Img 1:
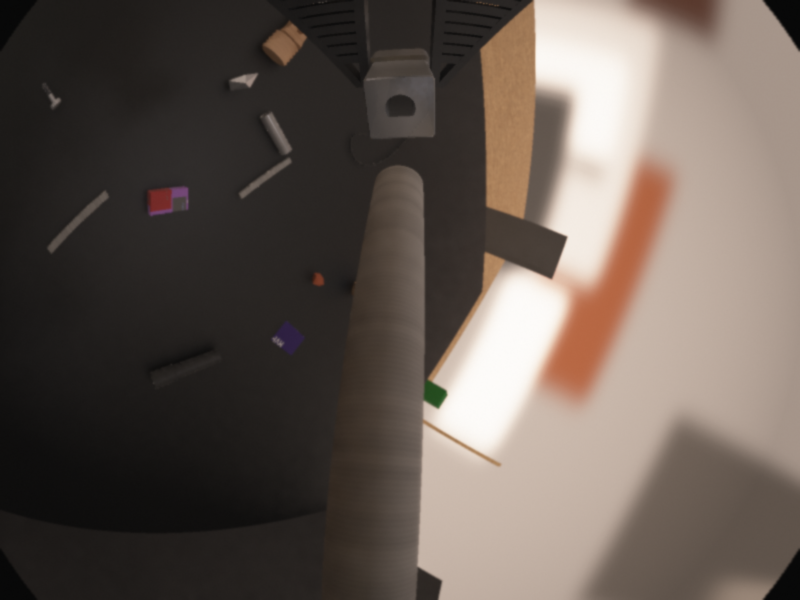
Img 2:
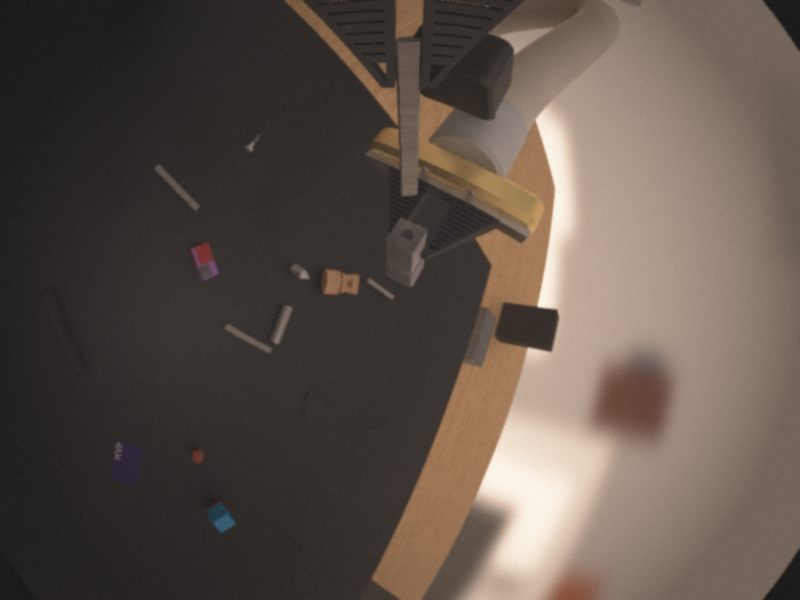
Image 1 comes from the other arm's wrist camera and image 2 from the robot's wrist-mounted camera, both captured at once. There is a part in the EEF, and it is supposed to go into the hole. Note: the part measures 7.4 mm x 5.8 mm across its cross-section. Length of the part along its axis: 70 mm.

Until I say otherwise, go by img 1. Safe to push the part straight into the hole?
No. Swing the part's tail end 2 degrees right, pivoting on its tip. Roll it 34 degrees clockwise, as seen from its tail end. Then slide it straight in.
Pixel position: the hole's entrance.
[400, 108]
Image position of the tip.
[398, 186]
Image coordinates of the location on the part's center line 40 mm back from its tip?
[374, 495]
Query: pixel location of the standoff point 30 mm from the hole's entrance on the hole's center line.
[399, 161]
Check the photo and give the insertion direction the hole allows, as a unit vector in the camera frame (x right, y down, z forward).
[0.01, -0.83, 0.56]
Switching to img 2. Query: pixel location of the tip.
[408, 192]
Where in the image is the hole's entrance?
[406, 234]
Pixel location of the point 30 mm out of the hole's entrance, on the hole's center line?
[408, 202]
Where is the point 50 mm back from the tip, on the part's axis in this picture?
[408, 96]
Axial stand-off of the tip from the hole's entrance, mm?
37.9 mm
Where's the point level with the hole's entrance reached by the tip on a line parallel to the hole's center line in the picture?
[406, 234]
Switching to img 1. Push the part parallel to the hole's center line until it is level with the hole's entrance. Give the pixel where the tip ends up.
[400, 108]
